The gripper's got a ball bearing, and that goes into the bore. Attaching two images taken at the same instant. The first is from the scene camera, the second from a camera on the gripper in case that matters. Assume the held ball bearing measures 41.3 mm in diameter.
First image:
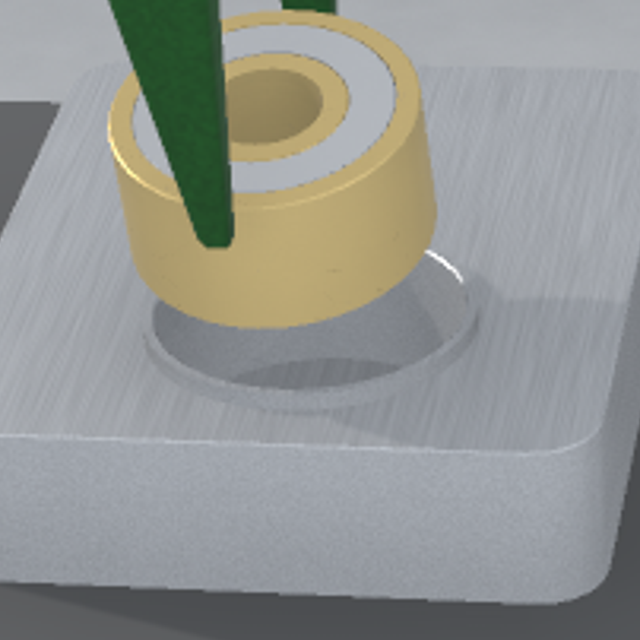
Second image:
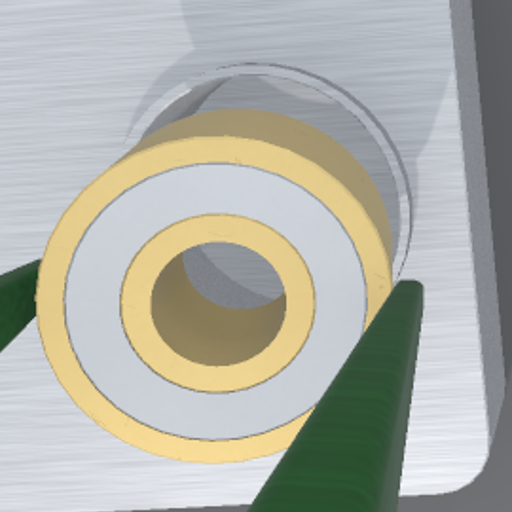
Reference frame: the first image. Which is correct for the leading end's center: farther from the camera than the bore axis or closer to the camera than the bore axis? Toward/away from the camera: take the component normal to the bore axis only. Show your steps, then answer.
The first image: leading end at [283, 224], bore at [309, 307]
The second image: leading end at [242, 255], bore at [260, 214]
Let g be the gap along the axis, d the offset away from the first image's camera, and s the offset to the right in the first image
s ≈ -2.7 mm
In the first image it looks 11.2 mm out along the axis: 0.87 g + 0.5 d = 11.2
In the second image it looks 5.3 mm out along the axis: 0.4 g + 0.86 d - 0.33 s = 5.3
Solving: g = 13.5 mm, d = -1.2 mm
Answer: closer
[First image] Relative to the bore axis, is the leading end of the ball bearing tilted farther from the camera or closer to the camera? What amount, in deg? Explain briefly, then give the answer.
Leading end at [283, 224]
20 mm back along its center line: [264, 109]
If it were straight, that would be at [272, 91]
The difference has a component of 13.7 px closer to the camera
At about 3.48 px/mm, that's 13.7 / 3.48 = 3.9 mm
Its tail end leans asin(3.9 / 20) = 11° that way, so its leading end points farther from the camera
Answer: 11° farther
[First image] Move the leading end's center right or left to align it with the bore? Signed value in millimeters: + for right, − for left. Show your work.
Leading end at [283, 224], bore at [309, 307]
Gap along the axis ≈ 13.6 mm
Pushed straight in, it lands at [290, 313]
Its miss has a component of 20.3 px left
Scale that way ≈ 7.42 px/mm
Offset = 20.3 / 7.42 = 2.7 mm
Answer: 2.7
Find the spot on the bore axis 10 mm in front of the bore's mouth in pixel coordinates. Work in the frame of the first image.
[304, 242]
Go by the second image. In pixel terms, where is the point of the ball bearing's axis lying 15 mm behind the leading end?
[226, 290]
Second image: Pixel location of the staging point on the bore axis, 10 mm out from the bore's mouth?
[236, 232]
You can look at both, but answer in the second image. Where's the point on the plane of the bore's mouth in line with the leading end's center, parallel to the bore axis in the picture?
[273, 229]
